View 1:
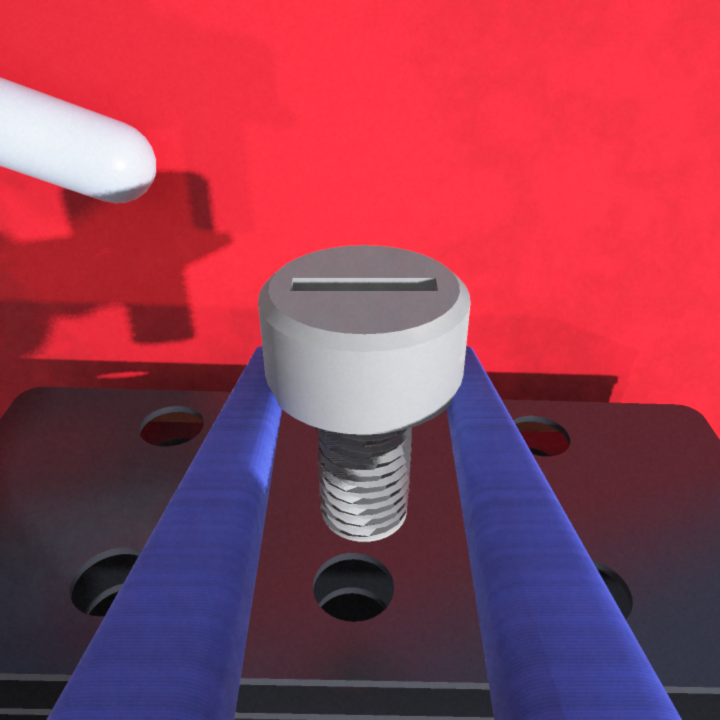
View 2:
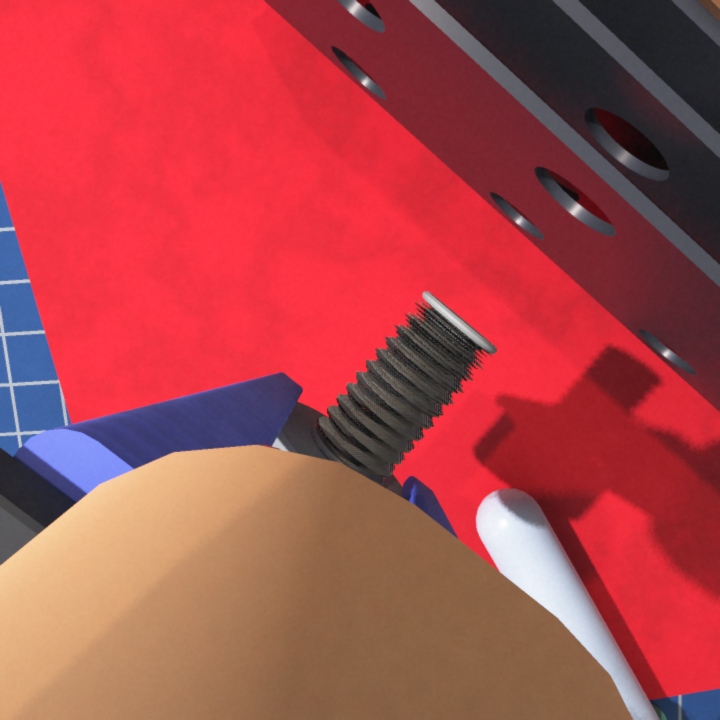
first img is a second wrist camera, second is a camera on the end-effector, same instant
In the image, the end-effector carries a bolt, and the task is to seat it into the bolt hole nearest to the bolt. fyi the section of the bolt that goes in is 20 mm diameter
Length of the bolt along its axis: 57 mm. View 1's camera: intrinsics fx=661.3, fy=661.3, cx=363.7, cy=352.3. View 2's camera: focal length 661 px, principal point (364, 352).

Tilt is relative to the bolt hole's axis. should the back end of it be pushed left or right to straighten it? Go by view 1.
right
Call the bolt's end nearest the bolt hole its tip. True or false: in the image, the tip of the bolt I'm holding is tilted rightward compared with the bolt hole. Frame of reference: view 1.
True
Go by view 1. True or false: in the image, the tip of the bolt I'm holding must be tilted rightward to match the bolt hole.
False
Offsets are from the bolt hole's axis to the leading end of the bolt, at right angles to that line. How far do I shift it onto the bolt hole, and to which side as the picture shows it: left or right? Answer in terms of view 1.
2 mm to the left
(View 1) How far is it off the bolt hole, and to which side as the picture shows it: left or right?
2 mm to the right
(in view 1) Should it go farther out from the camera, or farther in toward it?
Farther out from the camera, 4 mm.
